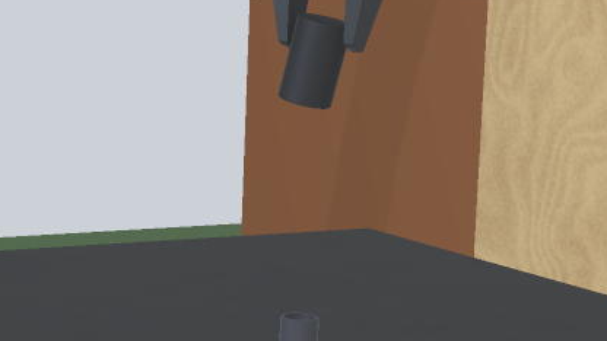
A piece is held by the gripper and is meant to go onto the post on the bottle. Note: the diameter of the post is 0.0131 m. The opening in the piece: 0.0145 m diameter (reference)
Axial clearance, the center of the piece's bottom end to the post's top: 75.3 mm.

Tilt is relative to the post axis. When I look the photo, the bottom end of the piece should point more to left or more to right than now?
right
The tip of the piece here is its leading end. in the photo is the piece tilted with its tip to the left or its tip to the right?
left
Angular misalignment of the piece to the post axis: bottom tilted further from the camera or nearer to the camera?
Further
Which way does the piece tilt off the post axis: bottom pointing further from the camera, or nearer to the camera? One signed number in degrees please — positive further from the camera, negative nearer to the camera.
+6
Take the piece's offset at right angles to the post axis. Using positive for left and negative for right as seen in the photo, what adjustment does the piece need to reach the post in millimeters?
-1.4 mm
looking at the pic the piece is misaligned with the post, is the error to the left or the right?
to the left
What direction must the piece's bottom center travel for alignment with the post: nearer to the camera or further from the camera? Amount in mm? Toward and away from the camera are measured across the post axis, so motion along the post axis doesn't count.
Unclear from this view: probably between 5.0 mm nearer and 5.0 mm further. I'd look again from closer, or from another side.
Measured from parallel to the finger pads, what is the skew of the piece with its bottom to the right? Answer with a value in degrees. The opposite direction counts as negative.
-13
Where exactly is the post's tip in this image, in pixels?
(299, 316)
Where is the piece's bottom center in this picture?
(304, 101)
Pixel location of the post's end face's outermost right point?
(318, 317)
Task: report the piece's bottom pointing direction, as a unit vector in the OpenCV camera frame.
[-0.18, 0.94, 0.29]
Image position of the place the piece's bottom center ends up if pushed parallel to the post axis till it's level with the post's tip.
(295, 317)
